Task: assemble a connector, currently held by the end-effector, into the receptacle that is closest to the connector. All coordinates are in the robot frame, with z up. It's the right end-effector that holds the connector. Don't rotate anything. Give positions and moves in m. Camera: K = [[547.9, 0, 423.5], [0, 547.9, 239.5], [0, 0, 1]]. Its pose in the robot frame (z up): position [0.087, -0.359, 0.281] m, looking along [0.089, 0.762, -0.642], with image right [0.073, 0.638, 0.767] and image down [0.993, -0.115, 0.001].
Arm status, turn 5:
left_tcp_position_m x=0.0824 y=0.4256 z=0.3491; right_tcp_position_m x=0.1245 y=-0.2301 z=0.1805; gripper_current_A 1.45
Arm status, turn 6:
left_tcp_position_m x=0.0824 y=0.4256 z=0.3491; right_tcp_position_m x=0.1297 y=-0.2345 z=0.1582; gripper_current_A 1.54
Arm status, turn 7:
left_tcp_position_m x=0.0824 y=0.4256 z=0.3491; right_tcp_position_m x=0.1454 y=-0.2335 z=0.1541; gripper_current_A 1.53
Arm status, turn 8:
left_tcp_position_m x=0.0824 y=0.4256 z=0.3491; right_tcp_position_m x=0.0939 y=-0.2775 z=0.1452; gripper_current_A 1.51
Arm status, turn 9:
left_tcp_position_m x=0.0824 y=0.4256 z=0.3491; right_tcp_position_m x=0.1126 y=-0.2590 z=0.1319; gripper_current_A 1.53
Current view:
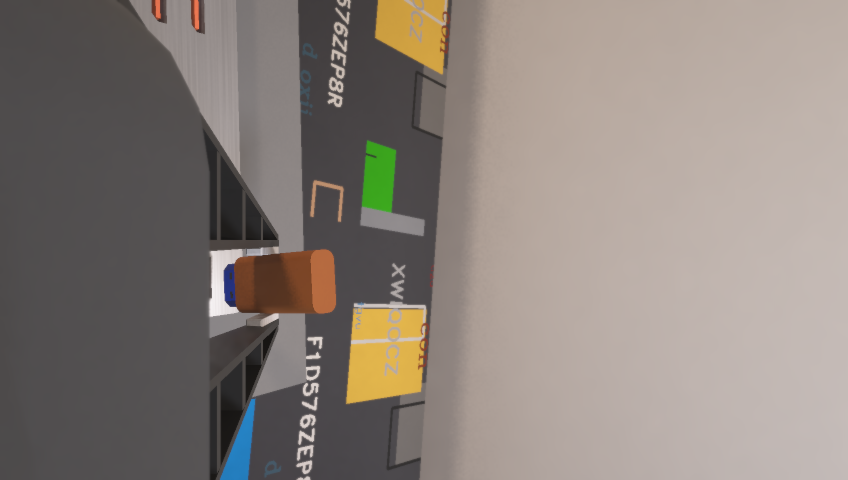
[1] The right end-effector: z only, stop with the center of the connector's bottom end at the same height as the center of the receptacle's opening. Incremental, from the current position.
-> x=0.0000 y=0.0000 z=-0.0104

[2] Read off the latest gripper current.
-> 1.53 A
